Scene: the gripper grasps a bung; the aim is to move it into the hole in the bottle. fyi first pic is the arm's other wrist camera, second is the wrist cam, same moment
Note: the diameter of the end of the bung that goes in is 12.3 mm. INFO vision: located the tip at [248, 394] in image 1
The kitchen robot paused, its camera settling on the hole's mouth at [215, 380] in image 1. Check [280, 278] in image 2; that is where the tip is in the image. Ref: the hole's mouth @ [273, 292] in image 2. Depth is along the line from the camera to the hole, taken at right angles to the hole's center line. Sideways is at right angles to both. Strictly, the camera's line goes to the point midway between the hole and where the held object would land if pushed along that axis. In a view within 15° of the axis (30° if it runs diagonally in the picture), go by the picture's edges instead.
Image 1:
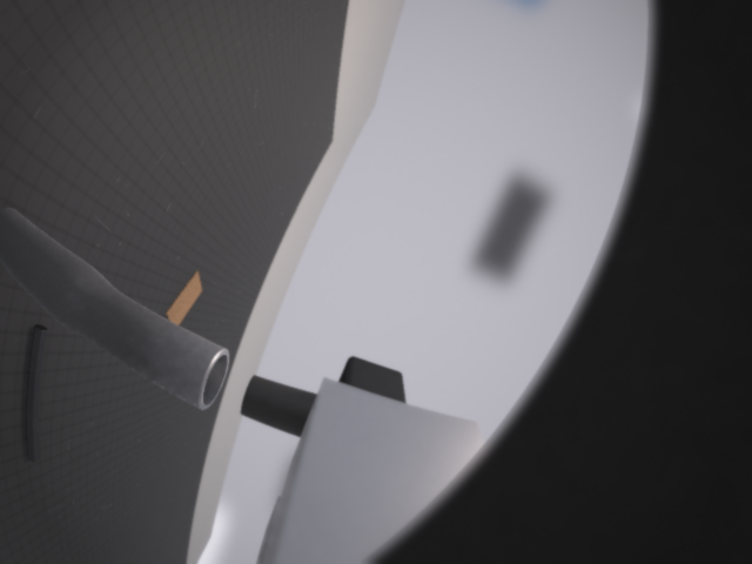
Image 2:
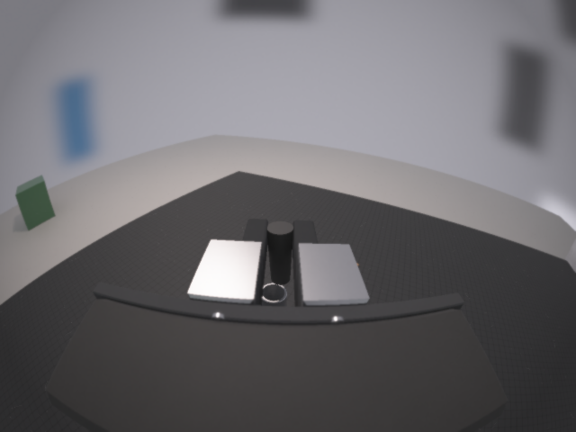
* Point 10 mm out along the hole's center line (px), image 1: [253, 397]
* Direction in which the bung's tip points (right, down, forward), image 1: [-0.94, -0.32, -0.12]
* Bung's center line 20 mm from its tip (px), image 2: [280, 250]
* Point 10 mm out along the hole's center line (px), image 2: [273, 280]
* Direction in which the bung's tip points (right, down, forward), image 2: [-0.01, 0.89, 0.45]
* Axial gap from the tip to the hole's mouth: 0.77 cm
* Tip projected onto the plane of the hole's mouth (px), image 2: [280, 287]
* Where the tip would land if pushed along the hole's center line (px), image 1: [221, 382]
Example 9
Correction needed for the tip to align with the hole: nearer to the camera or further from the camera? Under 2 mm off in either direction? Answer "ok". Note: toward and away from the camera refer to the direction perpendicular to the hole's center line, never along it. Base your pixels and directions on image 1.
Nearer
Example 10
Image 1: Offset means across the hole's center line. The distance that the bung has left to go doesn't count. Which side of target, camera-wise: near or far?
Far.
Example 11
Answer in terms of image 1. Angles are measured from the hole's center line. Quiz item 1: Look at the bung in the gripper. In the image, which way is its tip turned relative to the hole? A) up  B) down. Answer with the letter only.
B
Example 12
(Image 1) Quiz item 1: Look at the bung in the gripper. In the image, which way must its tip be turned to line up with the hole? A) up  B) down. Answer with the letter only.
A
